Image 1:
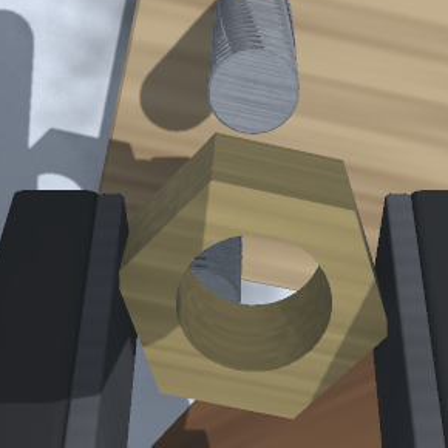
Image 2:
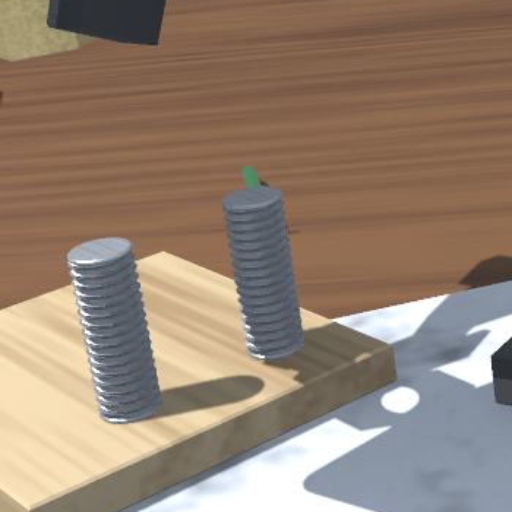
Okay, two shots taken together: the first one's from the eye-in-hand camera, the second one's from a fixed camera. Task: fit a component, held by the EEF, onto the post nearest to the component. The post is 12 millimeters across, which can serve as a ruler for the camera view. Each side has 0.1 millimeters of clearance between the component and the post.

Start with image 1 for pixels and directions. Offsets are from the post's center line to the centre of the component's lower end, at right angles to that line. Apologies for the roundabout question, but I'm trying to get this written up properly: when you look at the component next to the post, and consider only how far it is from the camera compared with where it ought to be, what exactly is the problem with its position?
It's too close to the camera
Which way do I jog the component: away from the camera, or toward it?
away
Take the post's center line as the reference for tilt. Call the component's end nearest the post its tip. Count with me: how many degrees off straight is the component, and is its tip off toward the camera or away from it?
4 degrees, away from the camera.
